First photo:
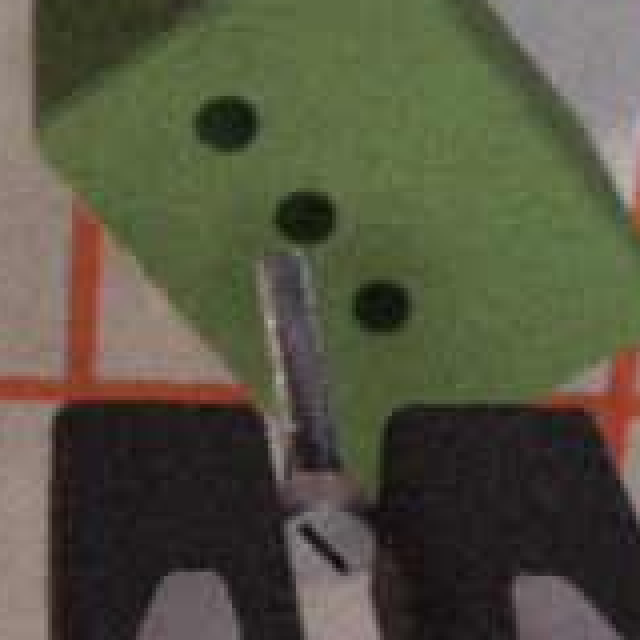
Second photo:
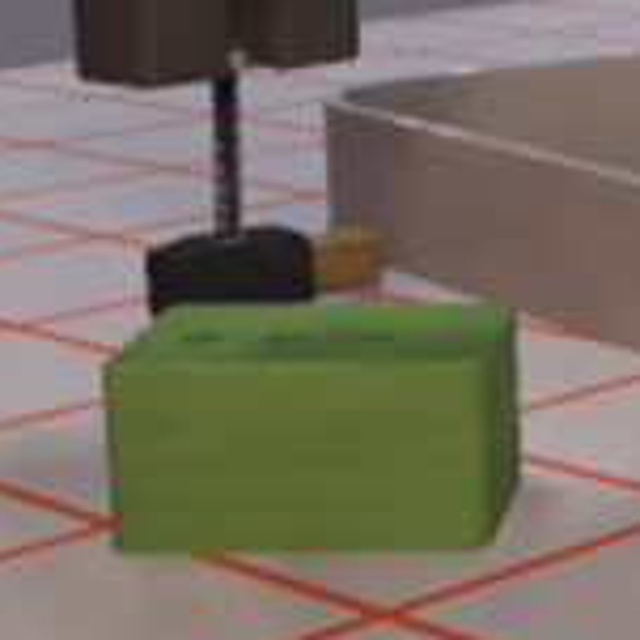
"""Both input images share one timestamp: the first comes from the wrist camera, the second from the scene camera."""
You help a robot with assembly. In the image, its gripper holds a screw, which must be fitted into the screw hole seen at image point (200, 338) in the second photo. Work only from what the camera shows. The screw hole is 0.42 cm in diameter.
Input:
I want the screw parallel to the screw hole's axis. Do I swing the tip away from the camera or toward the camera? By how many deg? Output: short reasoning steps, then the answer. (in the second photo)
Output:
If it were straight, the screw would be seen about 79° from end-on
It's seen about 75° from end-on
Its rear end leans 79 - 75 = 4° toward the camera, so its tip points away from the camera
So: 4° toward
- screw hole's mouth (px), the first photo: (226, 124)
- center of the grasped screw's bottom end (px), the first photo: (279, 265)
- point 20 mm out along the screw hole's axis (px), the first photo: (266, 334)
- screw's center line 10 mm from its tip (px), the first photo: (299, 394)
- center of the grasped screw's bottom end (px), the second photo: (229, 239)
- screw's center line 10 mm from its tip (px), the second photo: (226, 142)
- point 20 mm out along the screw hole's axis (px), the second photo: (188, 144)
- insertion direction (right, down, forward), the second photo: [0.02, 0.98, 0.18]
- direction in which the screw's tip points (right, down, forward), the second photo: [-0.03, 0.97, 0.24]
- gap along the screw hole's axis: 10.3 mm
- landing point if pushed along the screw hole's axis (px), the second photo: (234, 338)
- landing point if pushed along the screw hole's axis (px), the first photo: (258, 164)
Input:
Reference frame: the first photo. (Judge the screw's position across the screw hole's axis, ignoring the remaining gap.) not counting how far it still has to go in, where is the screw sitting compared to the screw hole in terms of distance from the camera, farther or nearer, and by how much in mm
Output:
farther, 3.3 mm
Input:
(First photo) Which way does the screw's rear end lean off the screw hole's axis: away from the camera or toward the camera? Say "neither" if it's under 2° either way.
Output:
away
